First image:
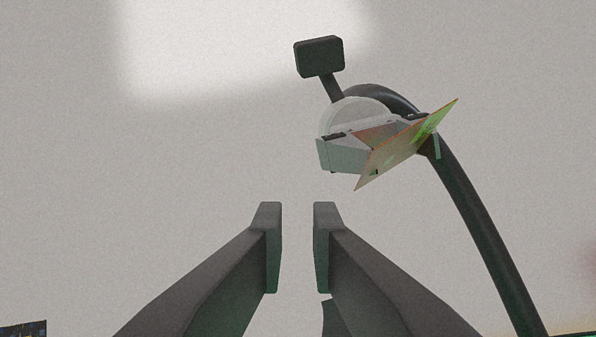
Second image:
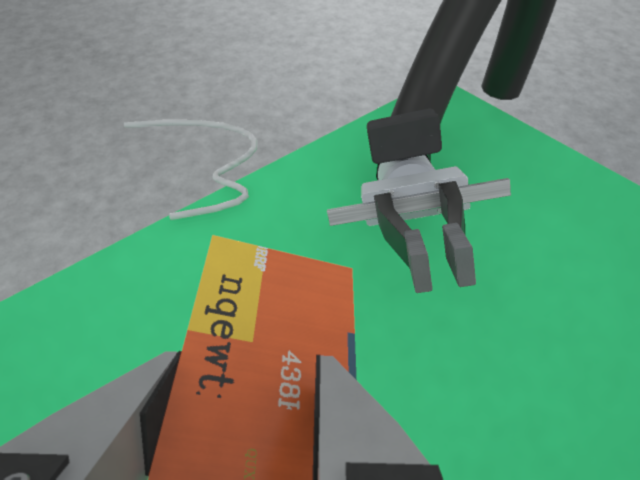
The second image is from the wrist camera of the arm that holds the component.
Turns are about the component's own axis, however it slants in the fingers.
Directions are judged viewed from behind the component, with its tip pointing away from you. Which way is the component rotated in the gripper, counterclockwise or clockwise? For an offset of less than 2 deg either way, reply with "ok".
Clockwise
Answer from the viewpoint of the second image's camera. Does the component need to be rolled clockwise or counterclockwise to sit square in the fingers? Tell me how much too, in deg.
18 deg counterclockwise
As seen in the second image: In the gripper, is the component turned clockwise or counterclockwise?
Clockwise
